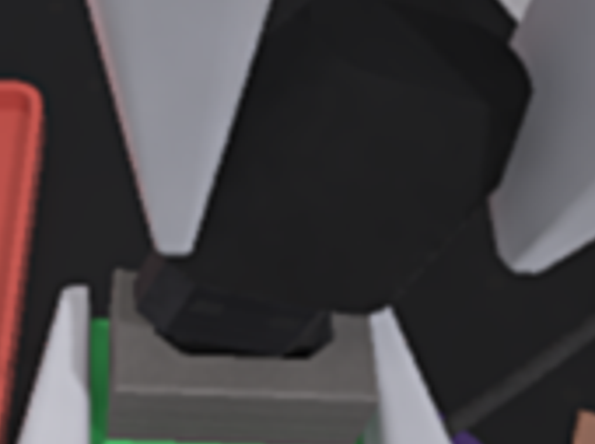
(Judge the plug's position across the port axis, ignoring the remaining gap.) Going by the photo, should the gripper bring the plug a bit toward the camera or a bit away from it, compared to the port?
A bit away from the camera, 2 mm.
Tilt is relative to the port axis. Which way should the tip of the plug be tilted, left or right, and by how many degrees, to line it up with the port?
Right, 14 degrees
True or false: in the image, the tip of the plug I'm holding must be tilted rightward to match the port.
True
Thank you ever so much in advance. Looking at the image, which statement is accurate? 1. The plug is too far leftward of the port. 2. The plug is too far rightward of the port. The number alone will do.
1
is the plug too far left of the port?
yes
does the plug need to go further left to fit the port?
no
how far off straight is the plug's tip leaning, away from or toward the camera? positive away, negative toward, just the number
-13°
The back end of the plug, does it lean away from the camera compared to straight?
Yes
